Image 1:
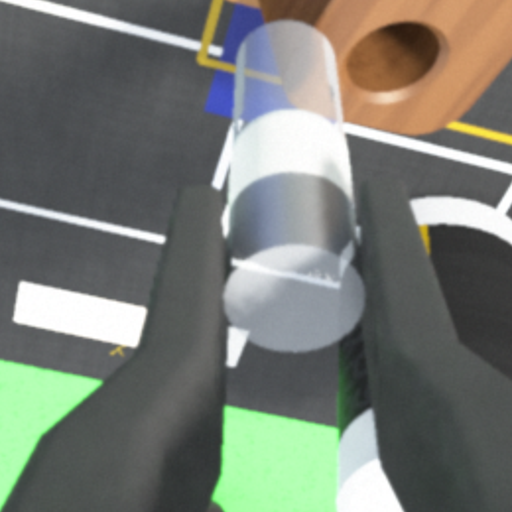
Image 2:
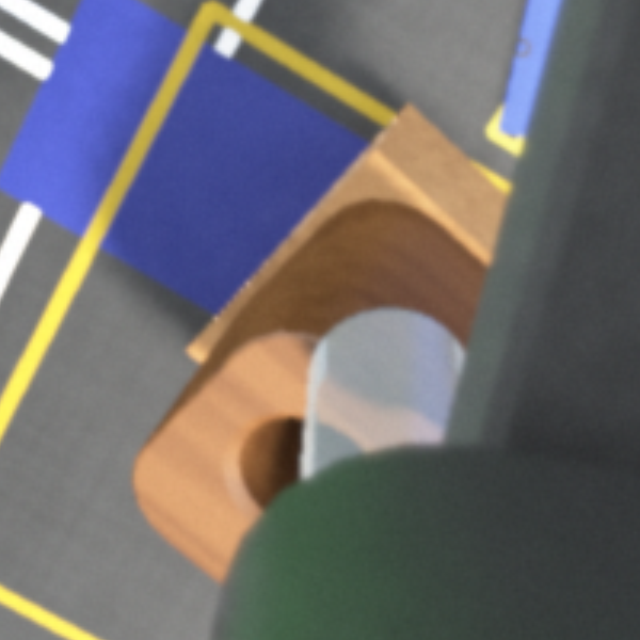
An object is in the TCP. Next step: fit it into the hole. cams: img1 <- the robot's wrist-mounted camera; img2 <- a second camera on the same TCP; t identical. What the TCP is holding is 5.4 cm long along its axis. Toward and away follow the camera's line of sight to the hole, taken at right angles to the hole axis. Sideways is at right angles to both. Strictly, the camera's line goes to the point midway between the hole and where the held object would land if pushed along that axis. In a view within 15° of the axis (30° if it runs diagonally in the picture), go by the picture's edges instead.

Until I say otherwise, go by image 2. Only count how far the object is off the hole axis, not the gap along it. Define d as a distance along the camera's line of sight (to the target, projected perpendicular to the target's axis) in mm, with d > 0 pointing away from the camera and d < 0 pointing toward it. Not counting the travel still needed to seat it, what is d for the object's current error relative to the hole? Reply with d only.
-19.6
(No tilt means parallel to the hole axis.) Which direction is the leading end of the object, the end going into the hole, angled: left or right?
left
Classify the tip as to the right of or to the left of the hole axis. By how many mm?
Right, 2.0 mm
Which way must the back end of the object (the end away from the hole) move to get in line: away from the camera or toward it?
Away from the camera
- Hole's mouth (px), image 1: (395, 63)
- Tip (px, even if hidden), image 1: (285, 62)
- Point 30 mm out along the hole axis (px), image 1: (453, 207)
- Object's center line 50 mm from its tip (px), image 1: (293, 276)
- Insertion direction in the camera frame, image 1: [-0.21, -0.73, 0.65]
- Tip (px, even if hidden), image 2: (389, 377)
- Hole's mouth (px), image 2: (305, 486)
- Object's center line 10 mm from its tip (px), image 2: (390, 430)
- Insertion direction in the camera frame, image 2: [0.28, -0.61, 0.74]
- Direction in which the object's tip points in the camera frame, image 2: [-0.03, -0.54, 0.84]
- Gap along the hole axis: 2.4 mm
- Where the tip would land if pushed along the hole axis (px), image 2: (396, 364)
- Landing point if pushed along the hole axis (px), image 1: (282, 51)
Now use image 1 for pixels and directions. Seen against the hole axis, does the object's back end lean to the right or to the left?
Left
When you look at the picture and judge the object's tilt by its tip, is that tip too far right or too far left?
The tip is too far right.
